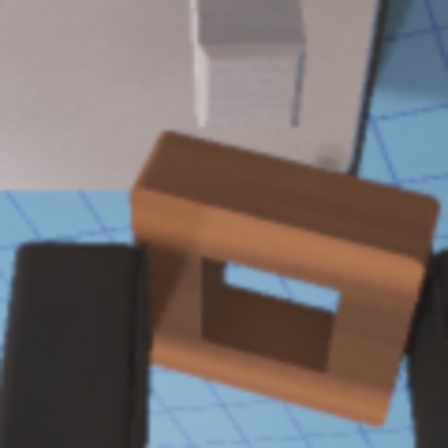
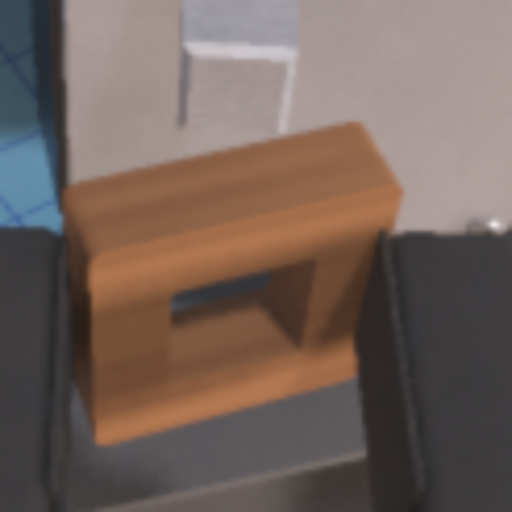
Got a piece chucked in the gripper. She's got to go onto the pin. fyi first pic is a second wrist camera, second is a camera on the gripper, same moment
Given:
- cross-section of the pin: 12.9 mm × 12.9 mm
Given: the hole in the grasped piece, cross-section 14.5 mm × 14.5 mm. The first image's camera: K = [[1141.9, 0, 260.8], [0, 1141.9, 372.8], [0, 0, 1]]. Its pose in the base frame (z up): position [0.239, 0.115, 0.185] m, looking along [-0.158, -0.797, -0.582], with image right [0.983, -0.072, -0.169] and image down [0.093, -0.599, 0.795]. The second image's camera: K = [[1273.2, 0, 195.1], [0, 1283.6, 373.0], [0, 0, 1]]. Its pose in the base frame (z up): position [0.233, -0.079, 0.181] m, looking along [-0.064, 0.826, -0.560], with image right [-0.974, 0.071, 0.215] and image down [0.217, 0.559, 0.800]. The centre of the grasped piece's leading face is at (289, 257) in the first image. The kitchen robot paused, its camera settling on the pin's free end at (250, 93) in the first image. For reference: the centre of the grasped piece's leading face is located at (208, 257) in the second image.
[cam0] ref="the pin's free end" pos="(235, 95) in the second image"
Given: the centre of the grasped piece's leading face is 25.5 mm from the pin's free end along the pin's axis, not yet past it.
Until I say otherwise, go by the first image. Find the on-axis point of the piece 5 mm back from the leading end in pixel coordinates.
(276, 290)

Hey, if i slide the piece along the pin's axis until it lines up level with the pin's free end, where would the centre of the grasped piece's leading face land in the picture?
(272, 102)

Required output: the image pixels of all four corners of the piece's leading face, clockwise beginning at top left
(159, 125), (444, 196), (400, 369), (165, 306)

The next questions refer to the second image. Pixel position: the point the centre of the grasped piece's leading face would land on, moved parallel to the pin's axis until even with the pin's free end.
(212, 84)

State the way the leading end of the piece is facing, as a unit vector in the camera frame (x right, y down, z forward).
[-0.34, -0.77, 0.55]

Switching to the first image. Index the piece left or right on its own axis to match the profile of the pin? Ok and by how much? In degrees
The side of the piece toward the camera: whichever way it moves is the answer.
0.5° right

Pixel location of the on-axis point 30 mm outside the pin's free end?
(268, 280)

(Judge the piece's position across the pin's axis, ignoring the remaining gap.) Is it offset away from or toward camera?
Away

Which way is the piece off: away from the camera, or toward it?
away

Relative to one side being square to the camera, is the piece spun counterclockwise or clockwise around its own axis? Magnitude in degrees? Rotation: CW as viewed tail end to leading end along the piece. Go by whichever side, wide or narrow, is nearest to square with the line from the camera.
10.0° counterclockwise

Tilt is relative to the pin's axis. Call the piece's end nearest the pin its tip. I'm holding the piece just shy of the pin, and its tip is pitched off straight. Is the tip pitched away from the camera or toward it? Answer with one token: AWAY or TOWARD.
AWAY

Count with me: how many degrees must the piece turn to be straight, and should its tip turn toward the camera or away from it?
2.1 degrees, toward the camera.

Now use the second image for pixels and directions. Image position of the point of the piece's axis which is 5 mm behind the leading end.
(225, 294)

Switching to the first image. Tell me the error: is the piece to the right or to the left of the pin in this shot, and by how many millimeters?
To the right, 2.6 millimeters

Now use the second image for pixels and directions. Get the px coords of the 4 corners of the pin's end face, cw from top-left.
(190, 55), (288, 60), (278, 133), (185, 128)
